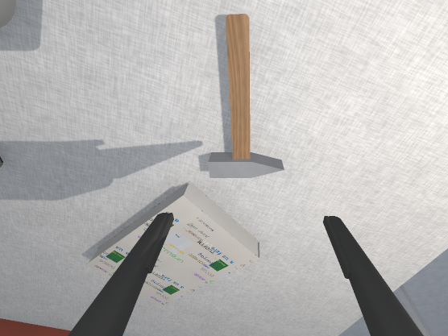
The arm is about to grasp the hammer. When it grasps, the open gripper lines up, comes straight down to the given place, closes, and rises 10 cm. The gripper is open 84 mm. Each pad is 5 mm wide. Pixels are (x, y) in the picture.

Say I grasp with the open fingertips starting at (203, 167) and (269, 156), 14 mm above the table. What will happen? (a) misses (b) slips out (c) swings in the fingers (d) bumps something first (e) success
e
